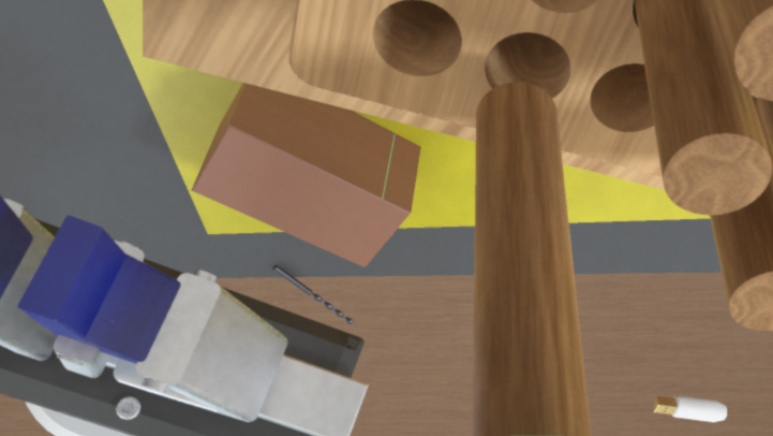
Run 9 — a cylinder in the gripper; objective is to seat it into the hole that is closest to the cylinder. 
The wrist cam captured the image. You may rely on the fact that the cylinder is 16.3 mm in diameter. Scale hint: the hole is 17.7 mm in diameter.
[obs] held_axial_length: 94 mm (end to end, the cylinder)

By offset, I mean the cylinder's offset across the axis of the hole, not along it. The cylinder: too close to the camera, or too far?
Too far

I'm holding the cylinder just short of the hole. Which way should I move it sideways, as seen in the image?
Right.

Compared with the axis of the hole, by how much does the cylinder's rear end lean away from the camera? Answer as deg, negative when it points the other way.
-1

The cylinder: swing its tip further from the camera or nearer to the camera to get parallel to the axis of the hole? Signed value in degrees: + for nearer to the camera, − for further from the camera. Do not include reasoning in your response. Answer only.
1
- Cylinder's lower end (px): (516, 116)
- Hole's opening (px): (527, 70)
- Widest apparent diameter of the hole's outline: 86 px
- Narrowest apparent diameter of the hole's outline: 72 px
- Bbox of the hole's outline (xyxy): [485, 32, 570, 105]
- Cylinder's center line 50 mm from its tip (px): (525, 305)
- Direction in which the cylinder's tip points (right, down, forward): [-0.04, -0.69, 0.72]

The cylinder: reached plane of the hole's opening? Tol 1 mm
No
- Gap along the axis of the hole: 10.2 mm
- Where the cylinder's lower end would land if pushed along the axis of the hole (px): (517, 86)
